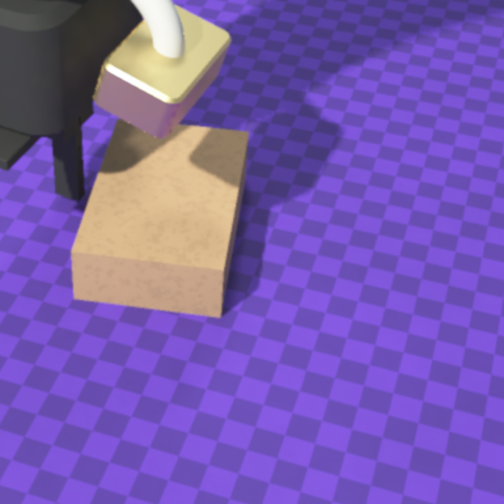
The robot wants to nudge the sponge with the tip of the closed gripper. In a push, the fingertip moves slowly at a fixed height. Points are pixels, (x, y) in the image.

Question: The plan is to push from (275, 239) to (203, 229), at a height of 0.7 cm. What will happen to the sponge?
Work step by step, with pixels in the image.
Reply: In the image, it goes mostly left.
The center of mass is at (165, 211). Projected to the push's height, it's at (165, 223).
The push's line passes through the center of mass.
Pushing left, through the center of mass, slides it with almost no turn.
Answer: It slides along with almost no turn.
